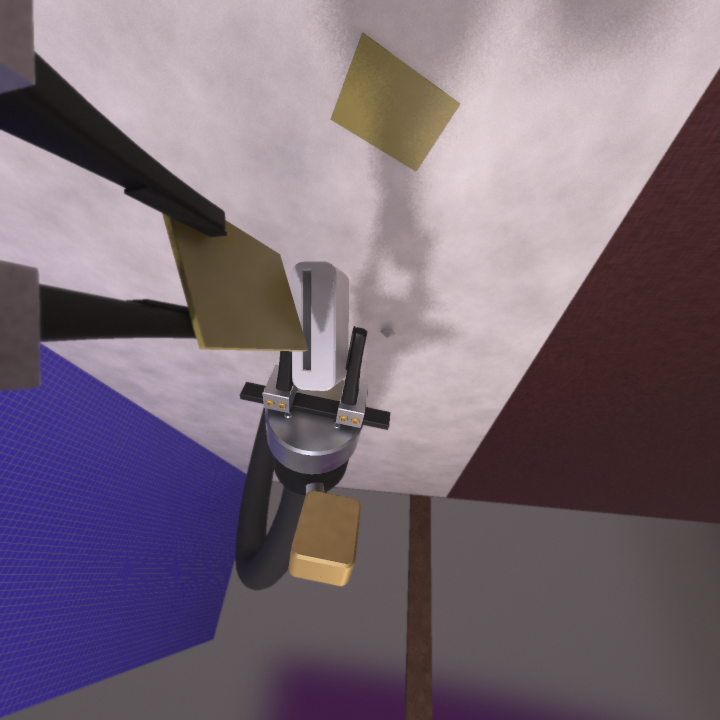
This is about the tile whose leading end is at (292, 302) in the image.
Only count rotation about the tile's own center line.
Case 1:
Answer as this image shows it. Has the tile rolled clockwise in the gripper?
No

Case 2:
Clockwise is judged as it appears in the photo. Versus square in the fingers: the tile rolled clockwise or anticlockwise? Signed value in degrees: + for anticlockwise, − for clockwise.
17.1
